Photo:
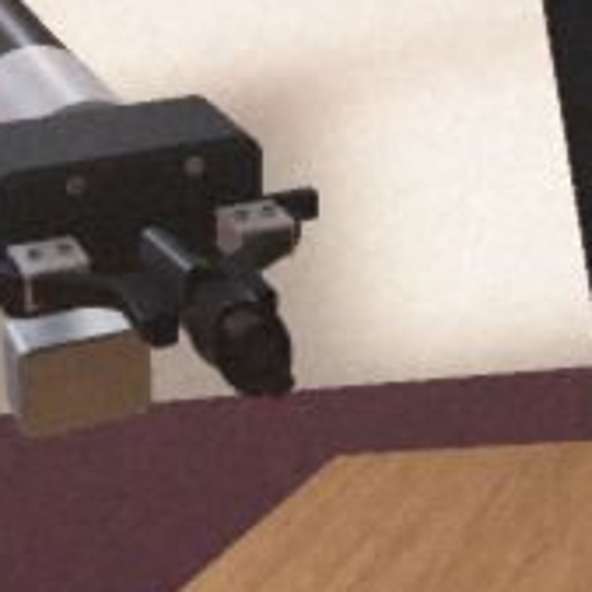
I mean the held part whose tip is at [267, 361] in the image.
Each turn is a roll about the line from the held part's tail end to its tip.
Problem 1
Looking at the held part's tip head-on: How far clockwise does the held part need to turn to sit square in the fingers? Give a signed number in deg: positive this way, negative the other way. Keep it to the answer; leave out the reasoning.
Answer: 27

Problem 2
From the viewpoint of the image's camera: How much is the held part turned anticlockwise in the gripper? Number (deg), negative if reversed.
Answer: 27

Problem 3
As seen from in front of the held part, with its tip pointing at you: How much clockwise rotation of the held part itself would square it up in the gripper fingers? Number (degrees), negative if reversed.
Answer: 27

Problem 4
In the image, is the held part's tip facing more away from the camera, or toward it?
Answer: Toward
